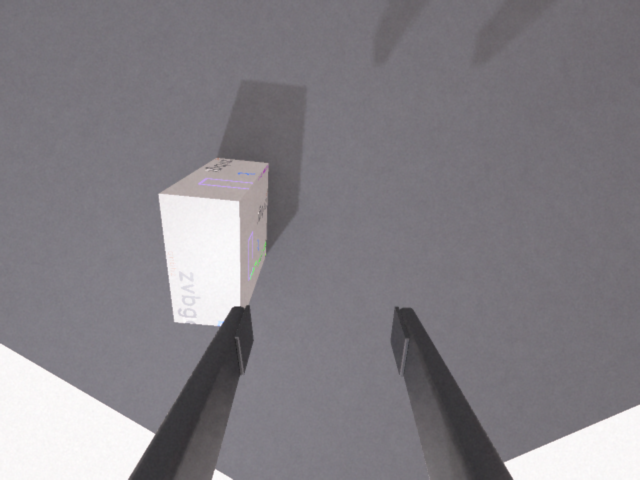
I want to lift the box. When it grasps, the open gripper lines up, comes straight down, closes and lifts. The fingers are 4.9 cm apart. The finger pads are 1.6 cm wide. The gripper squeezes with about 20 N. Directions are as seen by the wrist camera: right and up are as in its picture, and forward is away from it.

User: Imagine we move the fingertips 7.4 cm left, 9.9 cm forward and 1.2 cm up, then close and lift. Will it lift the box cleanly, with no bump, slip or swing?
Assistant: No.

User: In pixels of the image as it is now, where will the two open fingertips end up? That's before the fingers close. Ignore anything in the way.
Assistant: [172, 266] and [245, 266]
